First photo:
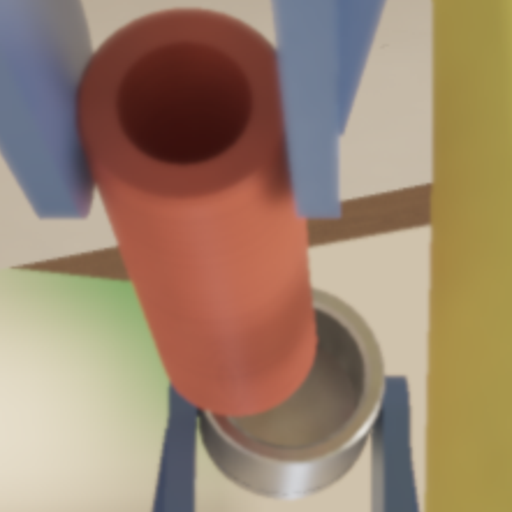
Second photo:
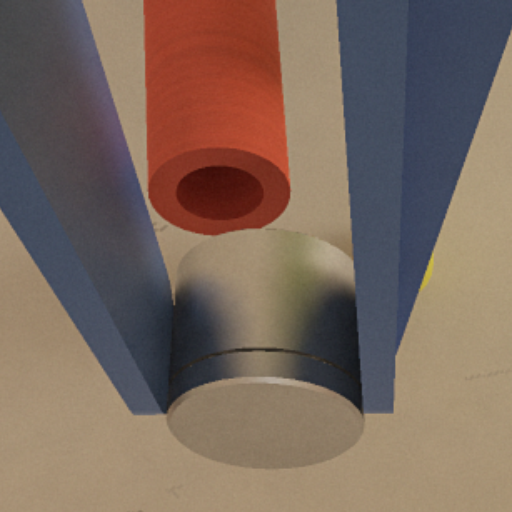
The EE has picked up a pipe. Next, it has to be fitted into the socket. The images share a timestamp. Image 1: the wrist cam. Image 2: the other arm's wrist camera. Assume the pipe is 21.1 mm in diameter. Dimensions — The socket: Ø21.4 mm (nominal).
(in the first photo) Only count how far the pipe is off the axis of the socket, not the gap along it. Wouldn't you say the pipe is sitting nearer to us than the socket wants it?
Yes

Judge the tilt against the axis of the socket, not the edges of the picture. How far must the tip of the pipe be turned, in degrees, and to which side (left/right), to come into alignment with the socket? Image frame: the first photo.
4.9 degrees, left
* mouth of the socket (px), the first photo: x=291, y=372
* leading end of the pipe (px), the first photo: x=237, y=340
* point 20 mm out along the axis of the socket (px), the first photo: x=298, y=330
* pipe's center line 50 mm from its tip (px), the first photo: x=206, y=202
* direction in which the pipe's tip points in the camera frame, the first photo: [-0.06, 0.32, 0.94]
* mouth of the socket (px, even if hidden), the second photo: x=271, y=282
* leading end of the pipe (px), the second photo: x=220, y=193
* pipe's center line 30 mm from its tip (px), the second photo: x=212, y=42
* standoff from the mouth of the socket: 16 mm
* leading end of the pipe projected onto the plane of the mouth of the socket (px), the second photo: x=215, y=281
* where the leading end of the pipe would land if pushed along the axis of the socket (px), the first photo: x=235, y=372

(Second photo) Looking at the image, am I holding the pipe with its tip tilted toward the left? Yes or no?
No

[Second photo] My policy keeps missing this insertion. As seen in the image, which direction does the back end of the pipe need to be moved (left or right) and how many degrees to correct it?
Right, 4.8 degrees
